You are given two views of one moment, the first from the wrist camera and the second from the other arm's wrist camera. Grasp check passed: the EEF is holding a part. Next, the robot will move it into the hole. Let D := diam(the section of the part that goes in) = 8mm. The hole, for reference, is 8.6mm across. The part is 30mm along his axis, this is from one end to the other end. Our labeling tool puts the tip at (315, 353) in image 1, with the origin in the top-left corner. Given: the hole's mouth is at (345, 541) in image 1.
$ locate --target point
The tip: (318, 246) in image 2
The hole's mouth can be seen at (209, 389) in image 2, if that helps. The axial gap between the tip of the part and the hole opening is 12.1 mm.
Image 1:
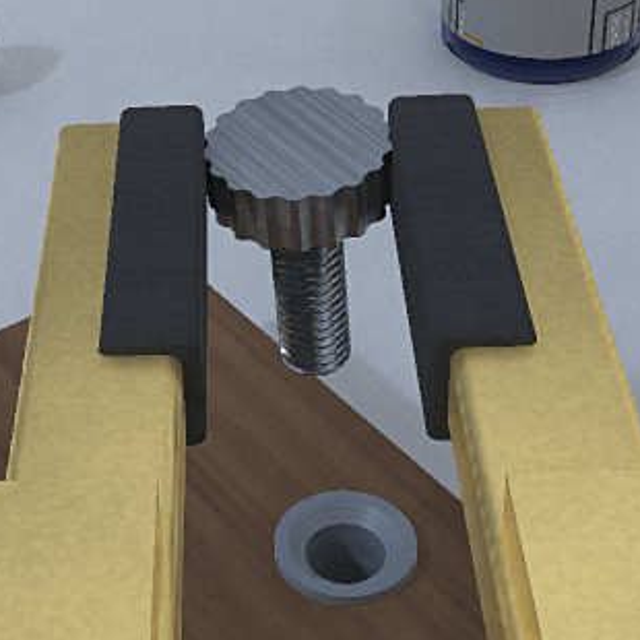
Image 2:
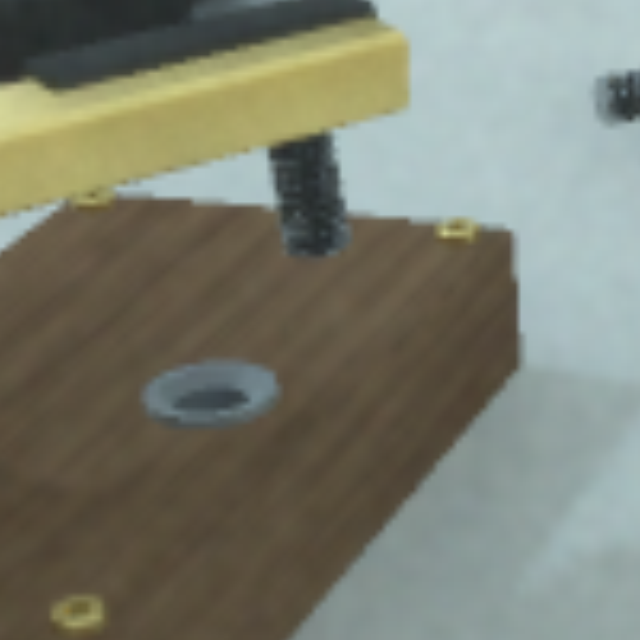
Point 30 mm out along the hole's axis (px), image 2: (181, 141)
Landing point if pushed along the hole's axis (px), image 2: (327, 342)
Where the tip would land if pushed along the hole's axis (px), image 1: (318, 432)
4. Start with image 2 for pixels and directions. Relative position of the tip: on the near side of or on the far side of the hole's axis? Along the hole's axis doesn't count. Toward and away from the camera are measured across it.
Far side
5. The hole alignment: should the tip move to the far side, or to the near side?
Near side
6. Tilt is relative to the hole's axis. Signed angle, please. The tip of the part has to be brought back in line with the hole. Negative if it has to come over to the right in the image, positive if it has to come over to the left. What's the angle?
4°
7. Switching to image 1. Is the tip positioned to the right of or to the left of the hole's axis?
Left
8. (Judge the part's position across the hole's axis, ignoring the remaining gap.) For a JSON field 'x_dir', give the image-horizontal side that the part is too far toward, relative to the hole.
left
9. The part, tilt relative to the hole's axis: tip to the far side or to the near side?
Far side
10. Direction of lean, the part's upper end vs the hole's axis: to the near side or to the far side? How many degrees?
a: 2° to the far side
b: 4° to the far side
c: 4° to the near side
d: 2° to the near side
c
